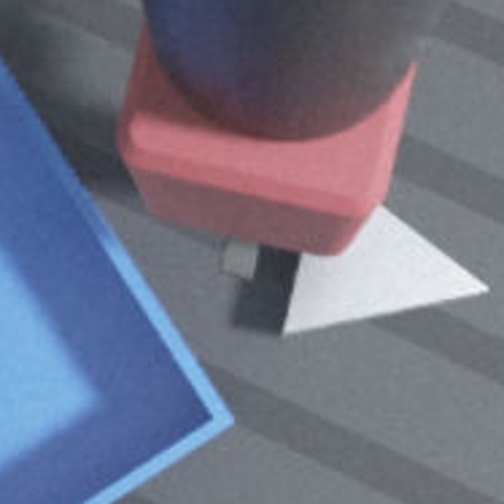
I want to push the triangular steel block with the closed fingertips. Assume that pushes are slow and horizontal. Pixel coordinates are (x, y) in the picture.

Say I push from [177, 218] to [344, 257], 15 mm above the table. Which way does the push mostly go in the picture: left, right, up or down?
right

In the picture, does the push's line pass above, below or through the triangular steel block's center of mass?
Through it

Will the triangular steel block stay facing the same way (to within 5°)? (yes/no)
yes
